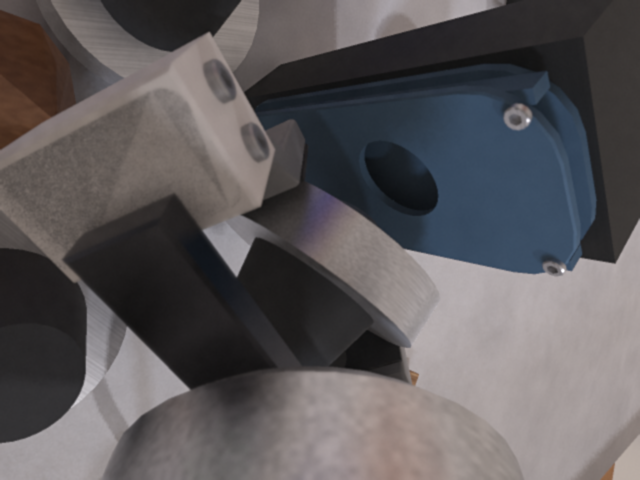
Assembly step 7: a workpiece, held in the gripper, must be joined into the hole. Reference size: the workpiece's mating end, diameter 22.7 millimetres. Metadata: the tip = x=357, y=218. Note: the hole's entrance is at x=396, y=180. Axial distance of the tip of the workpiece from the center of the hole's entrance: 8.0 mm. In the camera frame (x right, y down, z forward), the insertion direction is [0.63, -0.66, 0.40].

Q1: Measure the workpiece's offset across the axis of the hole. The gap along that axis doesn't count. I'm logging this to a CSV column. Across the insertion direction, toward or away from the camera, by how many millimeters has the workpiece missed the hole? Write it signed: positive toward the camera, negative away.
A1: -13.3
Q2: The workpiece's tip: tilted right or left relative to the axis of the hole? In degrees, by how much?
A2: left, 7°
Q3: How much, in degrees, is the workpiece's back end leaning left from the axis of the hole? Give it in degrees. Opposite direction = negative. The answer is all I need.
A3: -7
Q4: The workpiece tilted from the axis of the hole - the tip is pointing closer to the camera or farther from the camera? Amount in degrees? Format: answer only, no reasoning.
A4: closer, 12°
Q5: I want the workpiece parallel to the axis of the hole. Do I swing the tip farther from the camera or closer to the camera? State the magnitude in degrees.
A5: farther, 12°
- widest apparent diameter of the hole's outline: 93 px
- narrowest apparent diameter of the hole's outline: 56 px
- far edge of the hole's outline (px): x=379, y=198
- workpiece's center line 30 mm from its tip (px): x=291, y=311
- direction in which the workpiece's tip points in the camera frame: [0.57, -0.79, 0.21]
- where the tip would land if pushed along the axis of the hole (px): x=375, y=199
